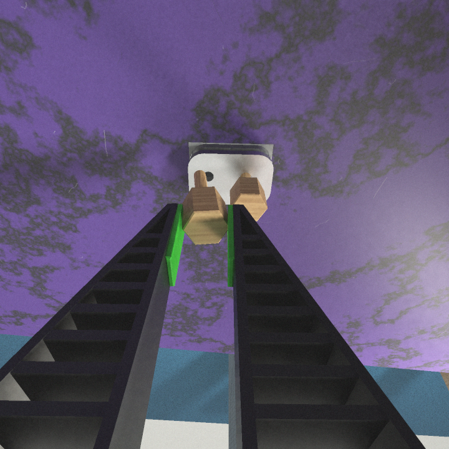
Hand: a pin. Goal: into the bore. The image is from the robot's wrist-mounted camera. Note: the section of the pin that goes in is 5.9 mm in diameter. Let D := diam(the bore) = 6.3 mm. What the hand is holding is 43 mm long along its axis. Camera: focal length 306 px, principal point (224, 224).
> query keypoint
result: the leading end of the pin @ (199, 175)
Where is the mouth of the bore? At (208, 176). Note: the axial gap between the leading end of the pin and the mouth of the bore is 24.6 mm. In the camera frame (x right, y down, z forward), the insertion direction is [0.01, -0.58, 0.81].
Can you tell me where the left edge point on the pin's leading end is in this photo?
(193, 174)
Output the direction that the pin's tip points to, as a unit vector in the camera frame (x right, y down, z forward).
[-0.13, -0.61, 0.79]
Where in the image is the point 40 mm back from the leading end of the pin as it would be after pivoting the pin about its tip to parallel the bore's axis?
(192, 222)
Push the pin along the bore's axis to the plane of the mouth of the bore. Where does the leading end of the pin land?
(202, 155)
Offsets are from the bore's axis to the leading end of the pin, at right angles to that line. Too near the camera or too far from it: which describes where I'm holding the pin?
Too near the camera.
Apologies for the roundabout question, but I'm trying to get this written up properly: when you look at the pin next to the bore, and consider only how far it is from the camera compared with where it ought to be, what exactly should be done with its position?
Move it farther from the camera
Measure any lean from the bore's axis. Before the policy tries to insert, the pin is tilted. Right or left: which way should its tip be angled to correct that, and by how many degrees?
Right, 7.8 degrees
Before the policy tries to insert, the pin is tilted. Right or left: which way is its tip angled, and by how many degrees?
Left, 7.8 degrees
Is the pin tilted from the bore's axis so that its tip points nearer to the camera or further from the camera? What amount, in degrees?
Nearer, 0.8 degrees
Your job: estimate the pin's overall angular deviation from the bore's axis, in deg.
7.8 degrees
